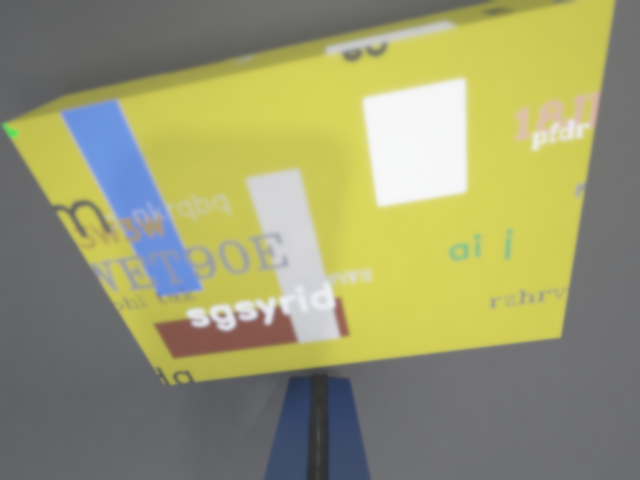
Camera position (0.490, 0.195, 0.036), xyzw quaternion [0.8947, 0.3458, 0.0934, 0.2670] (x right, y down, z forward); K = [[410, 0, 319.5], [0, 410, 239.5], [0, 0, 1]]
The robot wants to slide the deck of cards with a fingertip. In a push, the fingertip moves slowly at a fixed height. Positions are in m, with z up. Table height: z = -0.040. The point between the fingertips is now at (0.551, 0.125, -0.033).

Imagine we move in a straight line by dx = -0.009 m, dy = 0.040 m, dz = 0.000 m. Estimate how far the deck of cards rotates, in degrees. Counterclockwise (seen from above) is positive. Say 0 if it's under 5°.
20

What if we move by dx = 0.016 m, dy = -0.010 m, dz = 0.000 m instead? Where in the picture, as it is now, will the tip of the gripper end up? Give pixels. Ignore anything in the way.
(337, 434)

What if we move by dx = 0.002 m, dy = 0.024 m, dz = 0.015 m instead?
(402, 401)
